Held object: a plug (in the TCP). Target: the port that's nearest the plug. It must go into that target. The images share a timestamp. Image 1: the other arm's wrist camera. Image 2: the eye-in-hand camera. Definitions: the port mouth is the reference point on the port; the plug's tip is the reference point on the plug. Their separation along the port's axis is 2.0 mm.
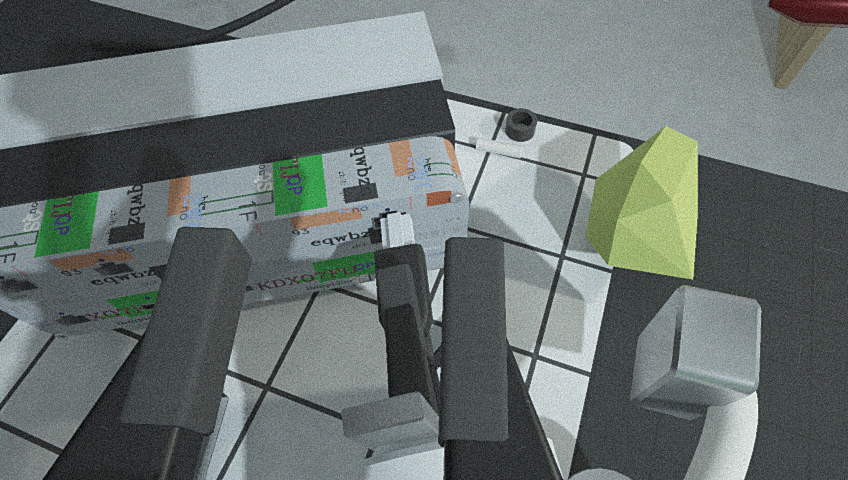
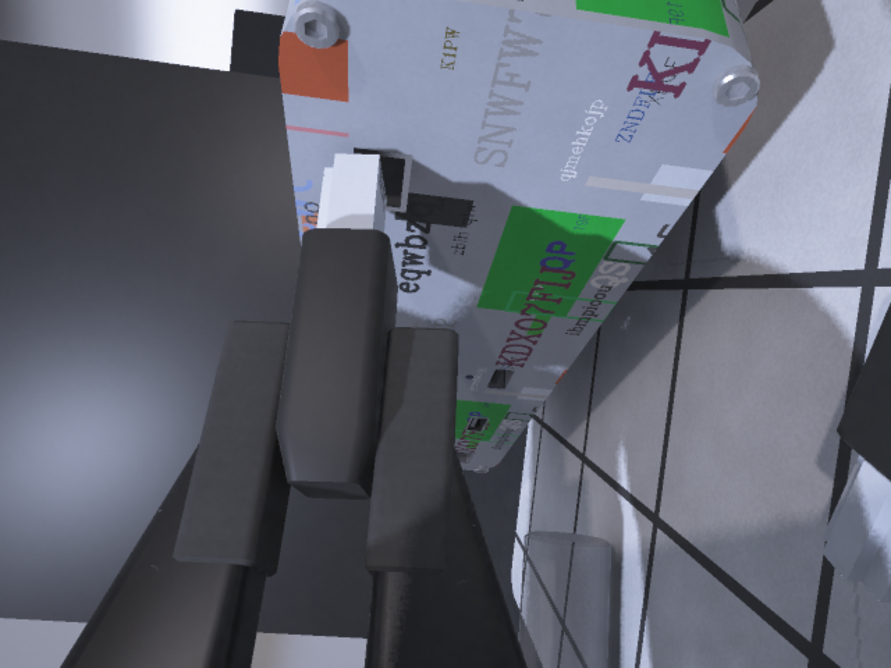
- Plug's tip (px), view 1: [396, 219]
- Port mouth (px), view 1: [389, 220]
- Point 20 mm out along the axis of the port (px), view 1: [397, 263]
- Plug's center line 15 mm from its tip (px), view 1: [399, 253]
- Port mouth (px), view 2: [381, 181]
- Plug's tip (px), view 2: [362, 177]
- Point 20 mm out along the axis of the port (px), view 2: [368, 285]
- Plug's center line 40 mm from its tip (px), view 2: [337, 425]
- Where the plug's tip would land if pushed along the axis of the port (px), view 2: [363, 167]
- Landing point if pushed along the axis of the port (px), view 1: [395, 215]
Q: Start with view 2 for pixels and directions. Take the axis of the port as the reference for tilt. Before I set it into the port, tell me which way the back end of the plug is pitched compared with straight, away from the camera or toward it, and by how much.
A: Away from the camera by 4°
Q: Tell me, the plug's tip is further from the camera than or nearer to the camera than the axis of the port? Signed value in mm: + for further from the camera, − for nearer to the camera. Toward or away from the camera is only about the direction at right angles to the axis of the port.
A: -2.7
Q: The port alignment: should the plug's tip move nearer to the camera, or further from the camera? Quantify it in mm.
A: Further, 2.7 mm
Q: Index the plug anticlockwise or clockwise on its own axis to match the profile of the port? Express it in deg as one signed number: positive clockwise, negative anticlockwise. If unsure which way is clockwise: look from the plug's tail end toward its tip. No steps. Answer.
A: 8
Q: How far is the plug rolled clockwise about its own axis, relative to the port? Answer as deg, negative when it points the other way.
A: -8
